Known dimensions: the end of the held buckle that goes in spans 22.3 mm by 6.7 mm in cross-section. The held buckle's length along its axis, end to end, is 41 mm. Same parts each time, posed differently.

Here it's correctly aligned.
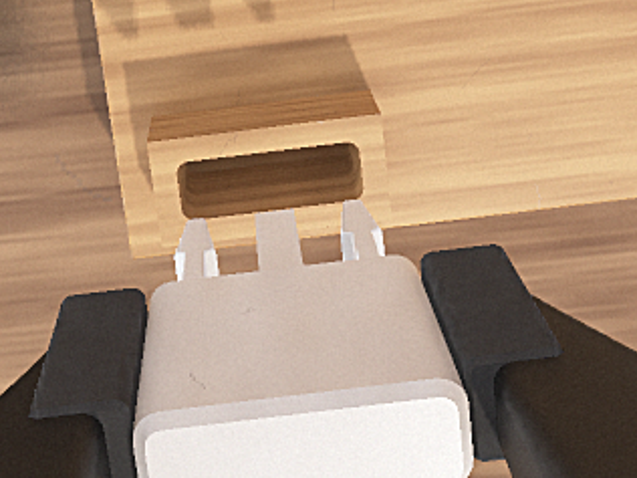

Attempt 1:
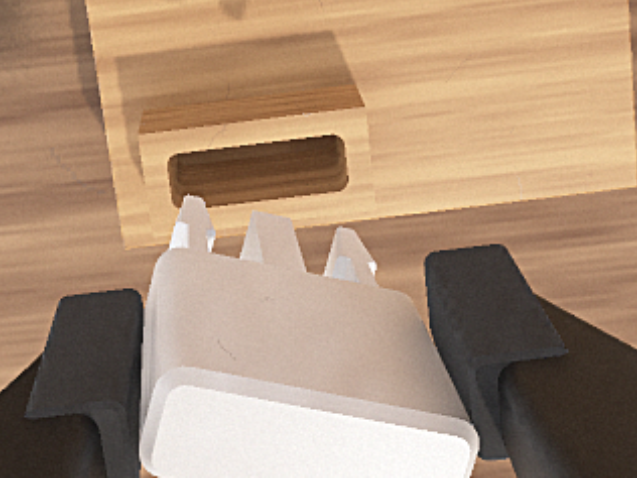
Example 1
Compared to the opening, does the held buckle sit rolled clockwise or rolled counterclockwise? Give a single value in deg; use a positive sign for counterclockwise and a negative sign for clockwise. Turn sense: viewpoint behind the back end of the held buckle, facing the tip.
-21
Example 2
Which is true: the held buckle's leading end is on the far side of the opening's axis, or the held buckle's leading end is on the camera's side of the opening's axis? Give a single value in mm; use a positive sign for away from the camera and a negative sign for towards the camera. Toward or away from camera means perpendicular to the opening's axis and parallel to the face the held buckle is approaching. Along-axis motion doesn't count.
0.0
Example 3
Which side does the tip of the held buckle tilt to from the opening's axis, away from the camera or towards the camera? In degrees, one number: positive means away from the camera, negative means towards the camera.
0
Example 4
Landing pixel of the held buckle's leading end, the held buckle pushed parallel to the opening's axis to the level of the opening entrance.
[257, 172]
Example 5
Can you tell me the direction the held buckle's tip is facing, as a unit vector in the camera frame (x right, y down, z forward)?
[-0.06, -0.19, 0.98]

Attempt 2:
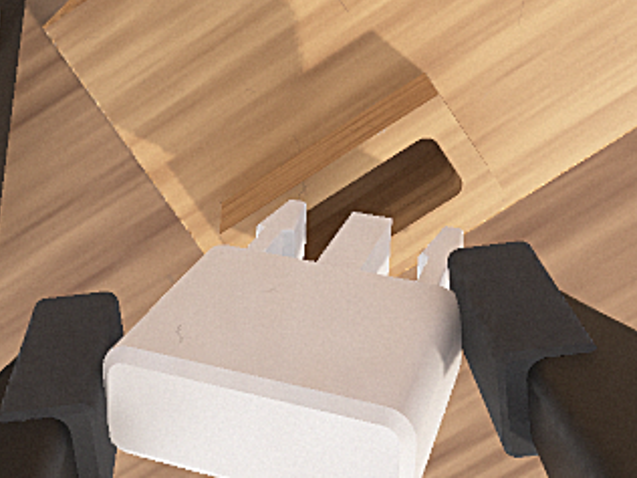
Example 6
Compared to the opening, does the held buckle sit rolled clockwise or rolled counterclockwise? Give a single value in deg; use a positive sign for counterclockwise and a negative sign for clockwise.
-36
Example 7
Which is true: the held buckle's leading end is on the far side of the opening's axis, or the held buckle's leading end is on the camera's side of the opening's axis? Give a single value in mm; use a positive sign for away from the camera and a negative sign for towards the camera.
1.8
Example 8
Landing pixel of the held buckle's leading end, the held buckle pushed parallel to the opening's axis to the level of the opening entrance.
[368, 229]
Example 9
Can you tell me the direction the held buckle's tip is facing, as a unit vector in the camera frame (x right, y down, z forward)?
[0.36, -0.17, 0.92]

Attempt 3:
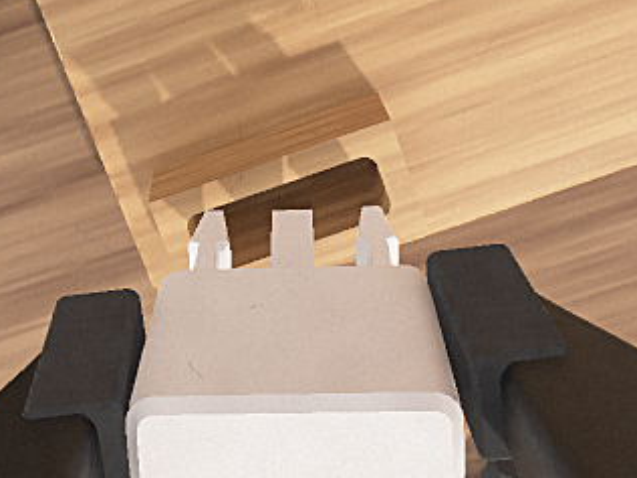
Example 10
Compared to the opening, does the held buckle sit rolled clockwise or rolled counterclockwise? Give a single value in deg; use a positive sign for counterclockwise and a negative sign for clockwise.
-17
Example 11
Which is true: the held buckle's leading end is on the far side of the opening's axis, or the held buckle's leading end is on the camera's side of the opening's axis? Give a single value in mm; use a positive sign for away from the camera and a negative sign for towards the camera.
0.1
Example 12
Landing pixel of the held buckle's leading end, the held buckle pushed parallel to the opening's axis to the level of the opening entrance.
[290, 216]
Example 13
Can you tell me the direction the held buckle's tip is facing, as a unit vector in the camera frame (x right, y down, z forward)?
[0.05, -0.20, 0.98]

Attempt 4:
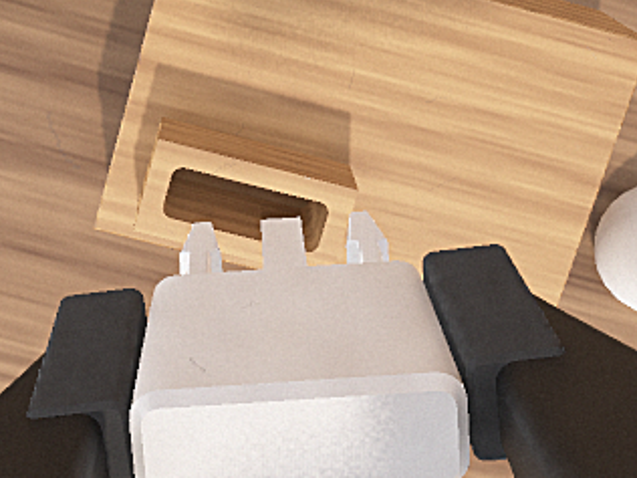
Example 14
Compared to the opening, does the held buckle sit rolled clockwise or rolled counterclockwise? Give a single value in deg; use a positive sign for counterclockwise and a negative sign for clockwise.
20
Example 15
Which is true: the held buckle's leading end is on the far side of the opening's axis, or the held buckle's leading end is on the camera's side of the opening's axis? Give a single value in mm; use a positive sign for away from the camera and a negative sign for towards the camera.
-9.5
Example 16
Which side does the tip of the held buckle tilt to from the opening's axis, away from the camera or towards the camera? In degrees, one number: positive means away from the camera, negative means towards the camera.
2
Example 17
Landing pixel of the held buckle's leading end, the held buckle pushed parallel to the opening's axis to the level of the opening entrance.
[268, 146]
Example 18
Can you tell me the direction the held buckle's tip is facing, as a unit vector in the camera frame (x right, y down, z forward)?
[0.01, -0.15, 0.99]

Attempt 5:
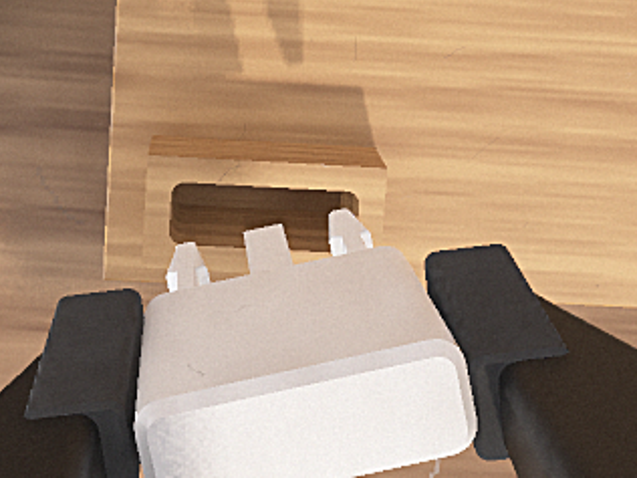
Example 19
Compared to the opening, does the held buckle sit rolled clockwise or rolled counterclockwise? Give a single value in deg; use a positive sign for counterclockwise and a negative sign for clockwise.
15
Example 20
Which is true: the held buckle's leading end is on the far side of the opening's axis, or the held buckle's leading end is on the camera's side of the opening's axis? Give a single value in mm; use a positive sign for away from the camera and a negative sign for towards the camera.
0.0
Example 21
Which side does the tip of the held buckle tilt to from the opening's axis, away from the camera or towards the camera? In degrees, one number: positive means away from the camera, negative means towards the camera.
0
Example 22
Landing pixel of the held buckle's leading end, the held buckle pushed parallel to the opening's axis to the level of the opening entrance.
[262, 217]
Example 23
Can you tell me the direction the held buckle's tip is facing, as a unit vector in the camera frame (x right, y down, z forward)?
[-0.05, -0.10, 0.99]
